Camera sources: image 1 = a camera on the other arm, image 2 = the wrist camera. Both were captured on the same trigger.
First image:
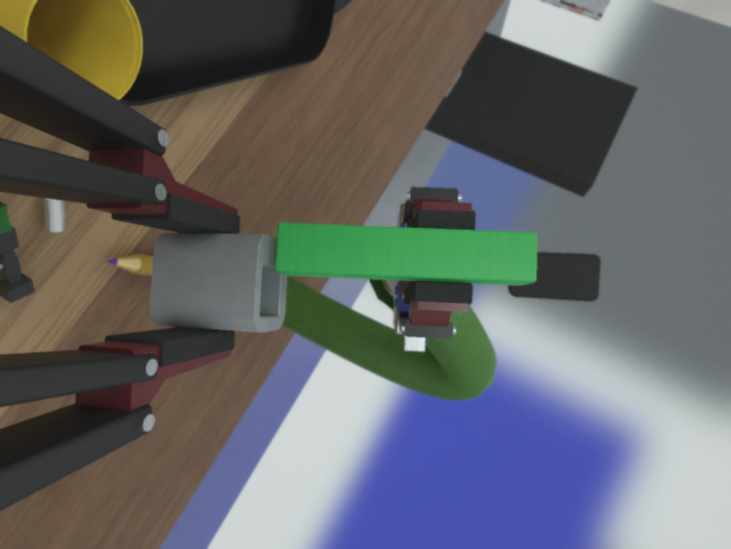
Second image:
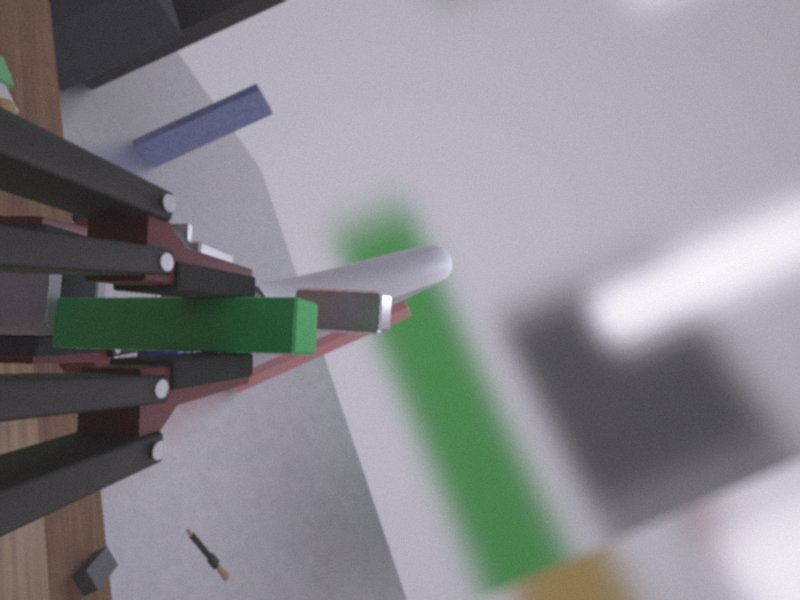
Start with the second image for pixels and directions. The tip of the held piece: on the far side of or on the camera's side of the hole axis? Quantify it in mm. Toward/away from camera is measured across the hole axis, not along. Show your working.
The second image: tip at (74, 323), hole at (81, 282)
The first image: tip at (280, 250), hole at (271, 291)
Let g be the gap along the axis, d the offset away from the second image's camera, and s the offset downward in the second image
s ≈ 15.5 mm
In the second image it looks -2.0 mm out along the axis: 0.79 g + 0.61 d - 0.03 s = -2.0
In the first image it looks 2.5 mm out along the axis: 0.93 g - 0.38 d - 0.02 s = 2.5
Solving: g = 1.3 mm, d = -4.2 mm
Final answer: Camera's side, 4.2 mm
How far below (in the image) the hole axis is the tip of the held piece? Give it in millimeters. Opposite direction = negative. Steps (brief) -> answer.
Tip at (74, 323), hole at (81, 282)
Gap along the axis ≈ 1.4 mm
Pushed straight in, it lands at (71, 323)
Its miss has a component of 41.4 px down in the image
Scale that way ≈ 2.67 px/mm
Offset = 41.4 / 2.67 = 15.5 mm
Final answer: +15.5
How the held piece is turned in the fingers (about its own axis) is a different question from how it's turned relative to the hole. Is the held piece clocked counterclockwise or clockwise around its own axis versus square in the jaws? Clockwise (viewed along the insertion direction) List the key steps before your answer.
Across its tip, its midline runs from (72, 345) to (77, 302)
Square in the fingers, that would run from (73, 345) to (75, 302)
So it's rolled about 4° clockwise
Final answer: Clockwise
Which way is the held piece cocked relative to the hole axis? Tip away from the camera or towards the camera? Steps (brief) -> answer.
If it were straight, the held piece would be seen about 52° from end-on
It's seen about 43° from end-on
Its rear end leans 52 - 43 = 9° towards the camera, so its tip points away from the camera
Final answer: Away
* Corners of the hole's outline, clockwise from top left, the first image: (263, 265), (282, 269), (279, 315), (260, 317)
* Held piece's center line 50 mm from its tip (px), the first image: (414, 255)
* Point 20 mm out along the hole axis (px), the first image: (324, 293)
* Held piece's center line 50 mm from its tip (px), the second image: (193, 325)
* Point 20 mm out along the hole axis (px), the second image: (131, 283)
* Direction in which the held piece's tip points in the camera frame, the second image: [-0.97, 0.00, 0.23]
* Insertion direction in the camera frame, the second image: [-1.00, -0.01, 0.08]
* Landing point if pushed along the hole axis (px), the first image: (277, 249)
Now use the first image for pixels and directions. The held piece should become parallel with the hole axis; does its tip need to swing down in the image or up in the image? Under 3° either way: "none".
none
